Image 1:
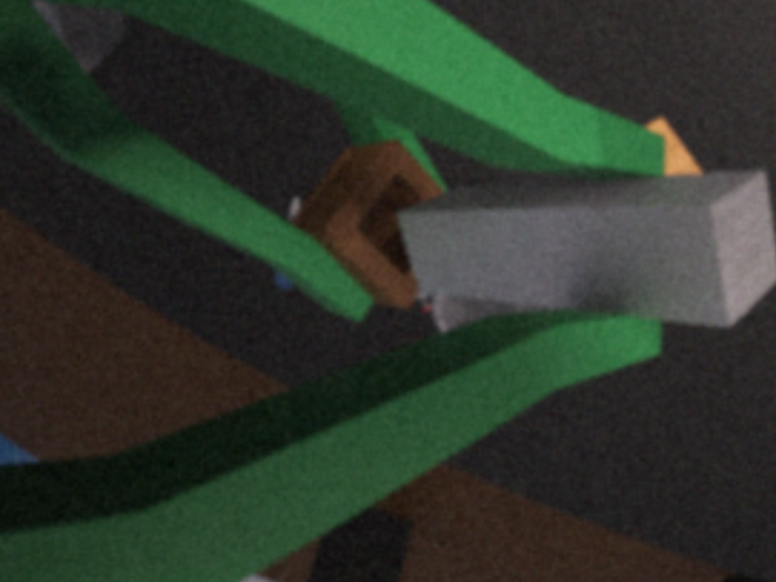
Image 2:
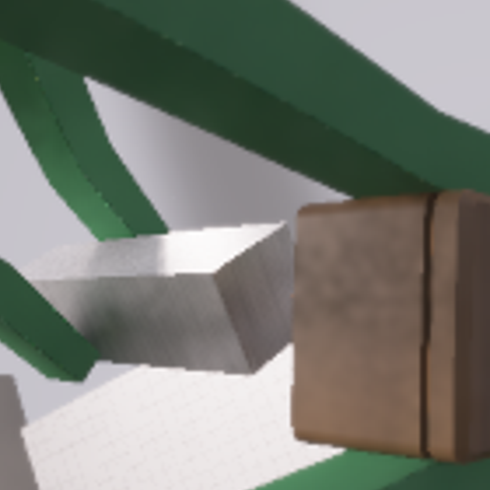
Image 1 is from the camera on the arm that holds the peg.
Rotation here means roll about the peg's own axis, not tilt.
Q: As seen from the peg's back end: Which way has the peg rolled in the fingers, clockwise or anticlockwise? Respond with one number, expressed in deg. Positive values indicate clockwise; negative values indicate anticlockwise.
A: -21

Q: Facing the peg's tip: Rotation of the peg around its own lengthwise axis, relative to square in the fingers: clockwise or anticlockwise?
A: clockwise

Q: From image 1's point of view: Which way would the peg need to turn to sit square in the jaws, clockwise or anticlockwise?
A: clockwise

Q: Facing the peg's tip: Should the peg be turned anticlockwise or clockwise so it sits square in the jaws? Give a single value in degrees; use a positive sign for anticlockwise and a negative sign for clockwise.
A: 21
